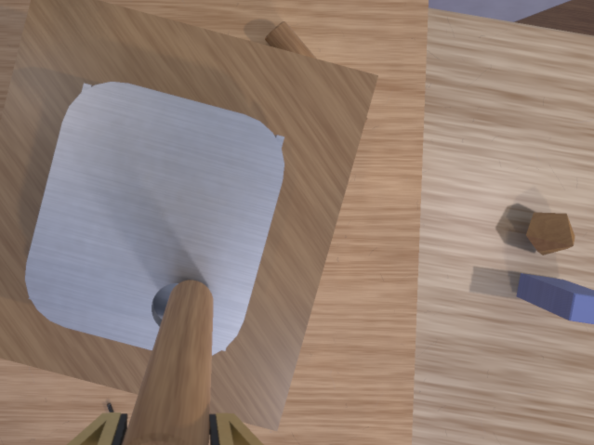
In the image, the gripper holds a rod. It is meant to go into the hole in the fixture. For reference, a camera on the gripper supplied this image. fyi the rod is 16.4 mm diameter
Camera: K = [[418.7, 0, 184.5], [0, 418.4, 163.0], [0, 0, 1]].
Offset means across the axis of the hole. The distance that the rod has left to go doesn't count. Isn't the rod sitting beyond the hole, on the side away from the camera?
No
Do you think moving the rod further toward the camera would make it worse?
Yes
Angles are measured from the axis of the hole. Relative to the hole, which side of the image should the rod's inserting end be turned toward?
Left
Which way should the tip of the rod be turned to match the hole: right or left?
Left
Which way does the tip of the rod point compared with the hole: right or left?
Right
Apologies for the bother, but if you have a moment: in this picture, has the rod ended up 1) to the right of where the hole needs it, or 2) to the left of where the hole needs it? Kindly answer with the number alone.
1
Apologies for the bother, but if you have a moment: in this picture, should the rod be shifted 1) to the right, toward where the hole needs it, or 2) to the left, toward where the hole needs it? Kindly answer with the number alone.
2
